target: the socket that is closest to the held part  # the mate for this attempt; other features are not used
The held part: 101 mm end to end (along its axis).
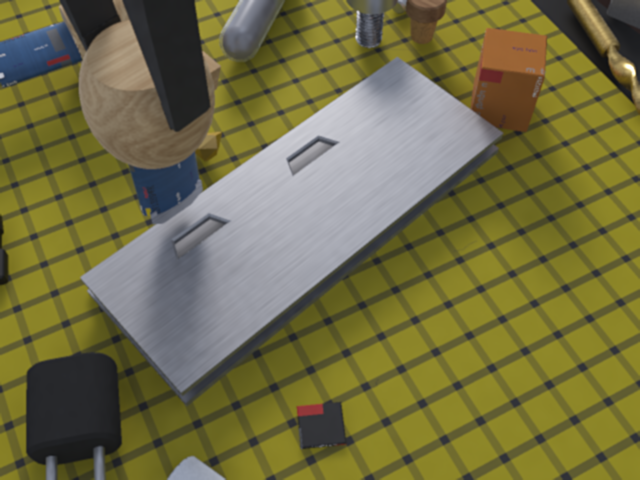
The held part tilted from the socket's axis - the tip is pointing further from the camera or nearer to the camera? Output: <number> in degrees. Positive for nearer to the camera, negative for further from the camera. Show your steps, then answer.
If it were straight, the held part would be seen about 37° from end-on
It's seen about 36° from end-on
Its rear end leans 37 - 36 = 1° nearer to the camera, so its tip points further from the camera
So: -1
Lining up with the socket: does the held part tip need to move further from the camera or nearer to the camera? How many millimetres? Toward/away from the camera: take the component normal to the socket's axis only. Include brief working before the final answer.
Tip at x=174, y=210, socket at x=197, y=233
Gap along the axis ≈ 4.9 mm
Pushed straight in, it lands at x=176, y=216
Its miss has a component of 21.6 px further from the camera
Scale that way ≈ 1.7 px/mm
Offset = 21.6 / 1.7 = 12.7 mm
So: nearer, 12.7 mm
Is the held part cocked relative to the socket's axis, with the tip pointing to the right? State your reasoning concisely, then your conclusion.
Tip at x=174, y=210
50 mm back along its center line: x=159, y=142
If it were straight, that would be at x=155, y=142
The difference has a component of 3.8 px to the right
At about 2.39 px/mm, that's 3.8 / 2.39 = 1.6 mm
Its rear end leans asin(1.6 / 50) = 2° that way, so its tip points to the left
So: no
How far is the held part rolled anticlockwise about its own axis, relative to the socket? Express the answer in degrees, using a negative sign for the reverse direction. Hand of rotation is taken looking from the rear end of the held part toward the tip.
1
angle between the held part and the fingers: 6°
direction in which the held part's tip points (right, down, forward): [-0.03, 0.54, 0.84]
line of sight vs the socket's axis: 35°
